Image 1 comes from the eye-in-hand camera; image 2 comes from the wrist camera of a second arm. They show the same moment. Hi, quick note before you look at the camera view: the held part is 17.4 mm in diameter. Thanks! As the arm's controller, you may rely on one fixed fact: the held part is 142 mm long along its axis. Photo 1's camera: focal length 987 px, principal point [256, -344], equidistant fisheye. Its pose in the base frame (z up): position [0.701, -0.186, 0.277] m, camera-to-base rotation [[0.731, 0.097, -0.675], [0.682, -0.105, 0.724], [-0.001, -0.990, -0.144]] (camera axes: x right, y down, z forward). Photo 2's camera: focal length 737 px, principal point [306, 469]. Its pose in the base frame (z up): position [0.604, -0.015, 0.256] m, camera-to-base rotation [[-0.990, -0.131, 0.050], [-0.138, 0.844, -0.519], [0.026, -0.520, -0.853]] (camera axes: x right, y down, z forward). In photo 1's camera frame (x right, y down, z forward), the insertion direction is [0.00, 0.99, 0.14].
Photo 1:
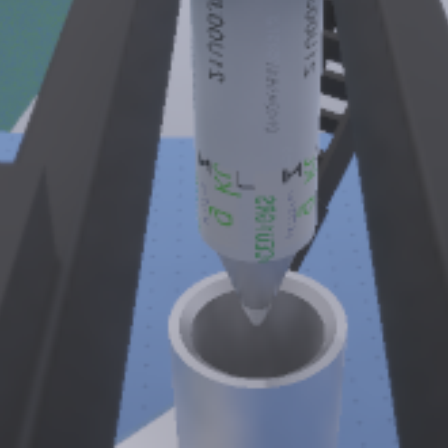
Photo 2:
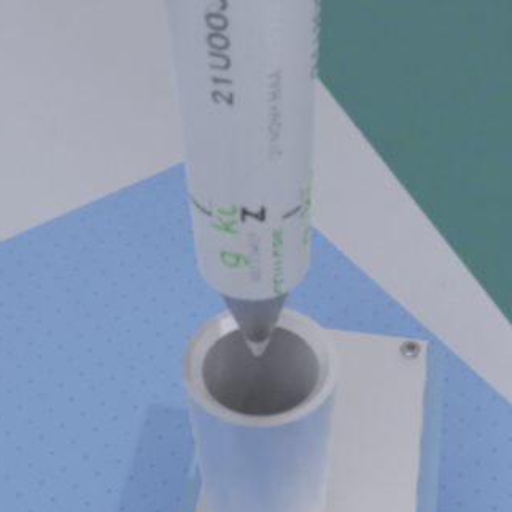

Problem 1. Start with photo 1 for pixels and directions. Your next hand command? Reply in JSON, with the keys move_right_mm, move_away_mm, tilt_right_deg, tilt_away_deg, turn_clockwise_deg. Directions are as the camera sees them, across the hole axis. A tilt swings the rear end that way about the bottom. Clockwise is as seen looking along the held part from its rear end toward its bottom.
{"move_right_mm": 0.2, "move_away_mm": 1.0, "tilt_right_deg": 0, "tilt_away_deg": 0, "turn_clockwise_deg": 0}
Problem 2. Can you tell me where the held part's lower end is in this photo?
[256, 321]
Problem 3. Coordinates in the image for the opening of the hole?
[257, 324]
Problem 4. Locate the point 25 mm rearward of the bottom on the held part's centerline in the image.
[256, 210]
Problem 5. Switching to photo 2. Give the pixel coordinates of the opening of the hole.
[260, 362]
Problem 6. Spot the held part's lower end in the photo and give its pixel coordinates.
[258, 352]
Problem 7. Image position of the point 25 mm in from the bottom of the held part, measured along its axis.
[253, 245]
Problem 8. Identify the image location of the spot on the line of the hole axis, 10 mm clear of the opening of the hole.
[258, 324]
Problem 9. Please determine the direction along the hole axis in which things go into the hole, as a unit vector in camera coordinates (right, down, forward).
[-0.03, 0.52, 0.85]
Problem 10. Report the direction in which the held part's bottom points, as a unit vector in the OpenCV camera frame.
[-0.03, 0.52, 0.85]
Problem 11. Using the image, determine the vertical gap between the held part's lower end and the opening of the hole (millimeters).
1.7
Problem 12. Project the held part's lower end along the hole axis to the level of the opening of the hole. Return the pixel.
[258, 358]
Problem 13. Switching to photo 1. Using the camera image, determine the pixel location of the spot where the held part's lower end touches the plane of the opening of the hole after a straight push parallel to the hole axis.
[256, 328]
